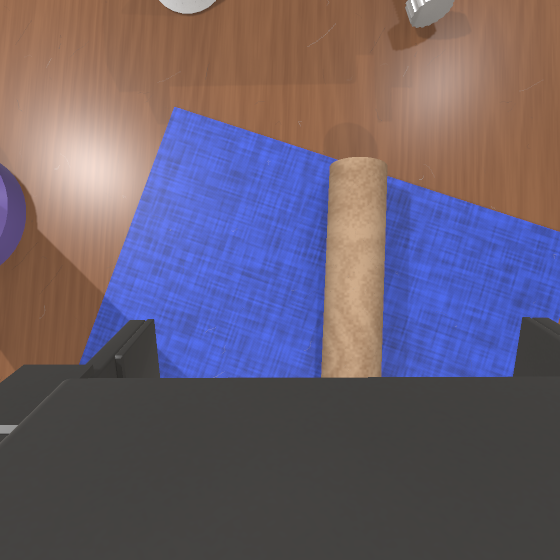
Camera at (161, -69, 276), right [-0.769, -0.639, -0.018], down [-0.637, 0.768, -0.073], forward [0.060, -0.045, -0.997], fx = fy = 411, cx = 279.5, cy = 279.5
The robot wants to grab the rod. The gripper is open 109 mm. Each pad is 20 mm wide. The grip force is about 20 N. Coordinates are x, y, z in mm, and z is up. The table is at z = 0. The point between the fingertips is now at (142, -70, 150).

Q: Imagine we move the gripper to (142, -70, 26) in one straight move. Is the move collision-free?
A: Yes

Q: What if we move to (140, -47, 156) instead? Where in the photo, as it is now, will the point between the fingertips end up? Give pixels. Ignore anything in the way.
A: (291, 415)

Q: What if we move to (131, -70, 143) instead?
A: (358, 367)
